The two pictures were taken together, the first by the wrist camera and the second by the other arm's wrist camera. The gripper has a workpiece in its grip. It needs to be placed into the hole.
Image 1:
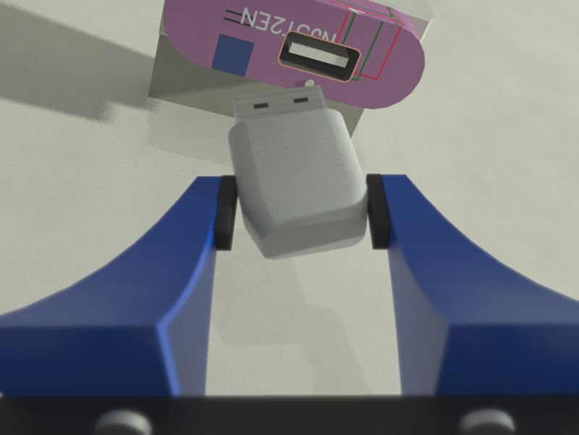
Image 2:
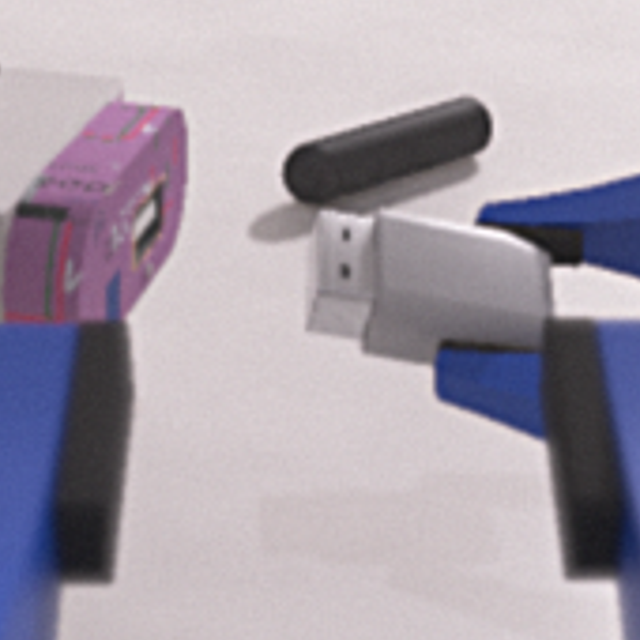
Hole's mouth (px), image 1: x=319, y=57
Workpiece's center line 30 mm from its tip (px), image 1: x=313, y=236
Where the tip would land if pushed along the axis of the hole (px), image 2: x=129, y=249
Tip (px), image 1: x=277, y=104
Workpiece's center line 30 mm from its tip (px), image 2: x=539, y=312

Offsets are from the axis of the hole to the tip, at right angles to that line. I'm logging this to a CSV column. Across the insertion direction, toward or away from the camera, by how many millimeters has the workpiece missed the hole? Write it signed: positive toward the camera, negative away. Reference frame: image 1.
4
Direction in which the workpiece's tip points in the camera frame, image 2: [-0.98, -0.17, -0.14]
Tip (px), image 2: x=311, y=270
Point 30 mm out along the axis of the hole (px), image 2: x=372, y=248
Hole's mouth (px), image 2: x=148, y=223
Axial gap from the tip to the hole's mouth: 0.024 m

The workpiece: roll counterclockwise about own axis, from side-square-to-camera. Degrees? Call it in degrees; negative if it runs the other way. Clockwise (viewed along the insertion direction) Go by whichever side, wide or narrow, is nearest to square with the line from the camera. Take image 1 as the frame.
-10.6

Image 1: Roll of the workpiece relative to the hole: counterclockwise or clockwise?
Counterclockwise

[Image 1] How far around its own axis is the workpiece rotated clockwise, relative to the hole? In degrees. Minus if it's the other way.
-18.8
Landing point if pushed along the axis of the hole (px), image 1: x=274, y=45
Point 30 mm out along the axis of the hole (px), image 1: x=331, y=135

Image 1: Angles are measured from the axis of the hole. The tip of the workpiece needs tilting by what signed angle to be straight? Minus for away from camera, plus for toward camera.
-13.9°

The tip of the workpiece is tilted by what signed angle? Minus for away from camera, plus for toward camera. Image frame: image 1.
+13.9°

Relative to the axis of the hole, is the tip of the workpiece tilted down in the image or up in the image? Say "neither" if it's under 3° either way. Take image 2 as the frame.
Up
